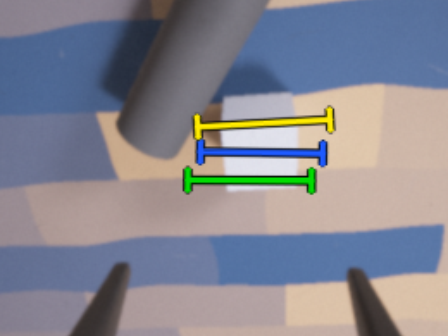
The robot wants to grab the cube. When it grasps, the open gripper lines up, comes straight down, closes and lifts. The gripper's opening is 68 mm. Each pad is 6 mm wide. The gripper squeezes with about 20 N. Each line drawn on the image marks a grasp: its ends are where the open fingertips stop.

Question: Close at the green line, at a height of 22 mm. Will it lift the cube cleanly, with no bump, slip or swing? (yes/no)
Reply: no
